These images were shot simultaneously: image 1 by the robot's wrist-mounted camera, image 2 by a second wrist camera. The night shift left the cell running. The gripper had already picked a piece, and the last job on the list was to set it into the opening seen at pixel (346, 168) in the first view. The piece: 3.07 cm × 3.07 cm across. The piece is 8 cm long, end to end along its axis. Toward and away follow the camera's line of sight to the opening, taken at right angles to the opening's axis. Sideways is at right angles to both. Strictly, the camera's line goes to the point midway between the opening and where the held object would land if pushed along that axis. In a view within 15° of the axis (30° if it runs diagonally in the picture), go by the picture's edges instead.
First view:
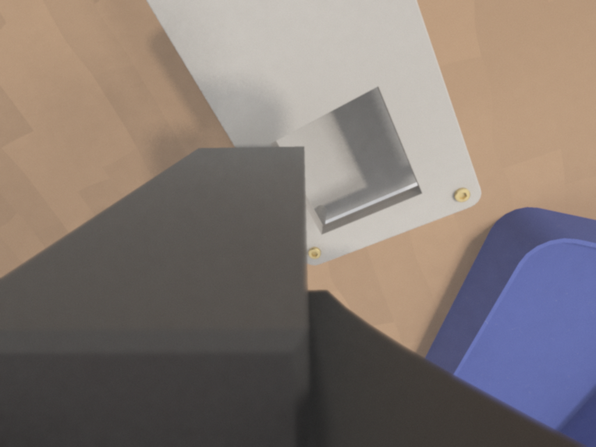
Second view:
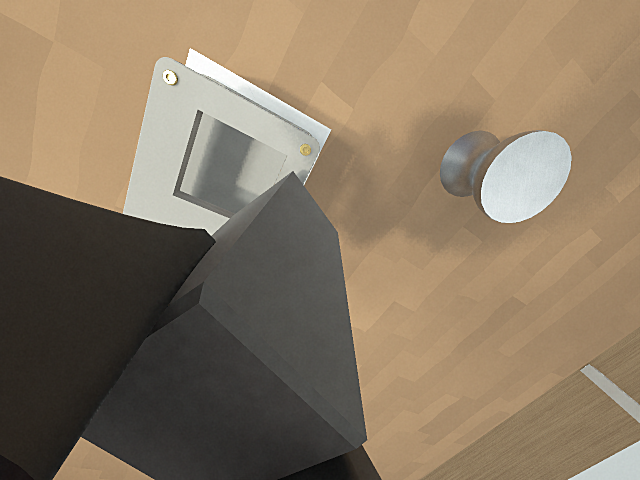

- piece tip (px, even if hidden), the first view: (255, 196)
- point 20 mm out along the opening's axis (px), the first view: (347, 192)
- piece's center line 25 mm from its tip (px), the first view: (242, 229)
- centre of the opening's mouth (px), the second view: (229, 175)
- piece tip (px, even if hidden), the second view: (286, 222)
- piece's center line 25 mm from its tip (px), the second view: (276, 248)
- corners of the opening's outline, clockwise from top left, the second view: (197, 109), (287, 155), (254, 228), (172, 195)
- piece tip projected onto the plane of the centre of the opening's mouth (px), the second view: (287, 216)
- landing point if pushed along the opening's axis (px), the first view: (260, 188)
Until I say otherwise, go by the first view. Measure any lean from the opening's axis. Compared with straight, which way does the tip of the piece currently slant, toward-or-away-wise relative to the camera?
Away from the camera
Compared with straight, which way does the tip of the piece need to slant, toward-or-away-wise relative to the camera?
Toward the camera
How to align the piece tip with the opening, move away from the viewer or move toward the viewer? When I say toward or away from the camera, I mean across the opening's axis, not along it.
toward
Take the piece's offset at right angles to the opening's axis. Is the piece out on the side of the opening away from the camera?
Yes
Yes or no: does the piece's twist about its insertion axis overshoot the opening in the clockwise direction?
Yes
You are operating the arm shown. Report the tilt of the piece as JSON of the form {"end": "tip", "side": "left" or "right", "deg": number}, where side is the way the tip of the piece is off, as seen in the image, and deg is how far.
{"end": "tip", "side": "left", "deg": 5}
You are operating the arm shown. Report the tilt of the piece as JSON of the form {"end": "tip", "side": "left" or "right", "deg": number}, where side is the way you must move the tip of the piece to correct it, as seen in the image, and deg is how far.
{"end": "tip", "side": "right", "deg": 5}
